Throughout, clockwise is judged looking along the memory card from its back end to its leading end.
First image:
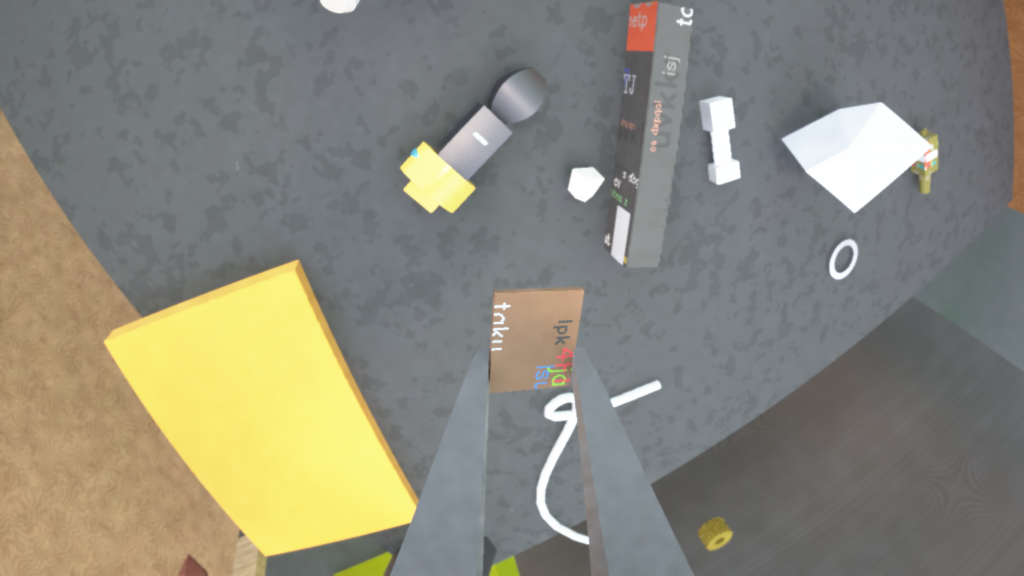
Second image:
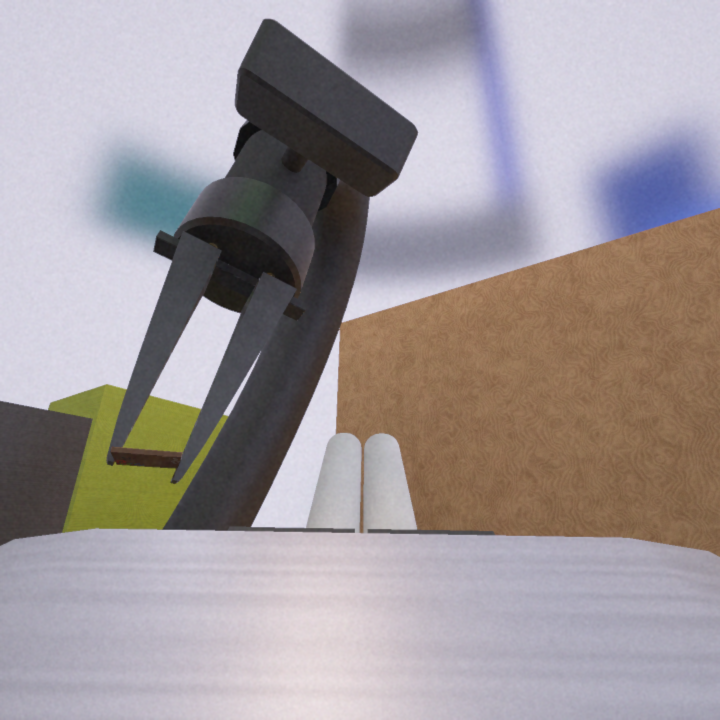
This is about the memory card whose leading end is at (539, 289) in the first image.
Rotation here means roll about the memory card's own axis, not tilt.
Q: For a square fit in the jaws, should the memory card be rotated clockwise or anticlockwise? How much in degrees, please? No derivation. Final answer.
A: Anticlockwise, 13 degrees
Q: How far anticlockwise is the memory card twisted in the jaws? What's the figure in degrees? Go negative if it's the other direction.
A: -13
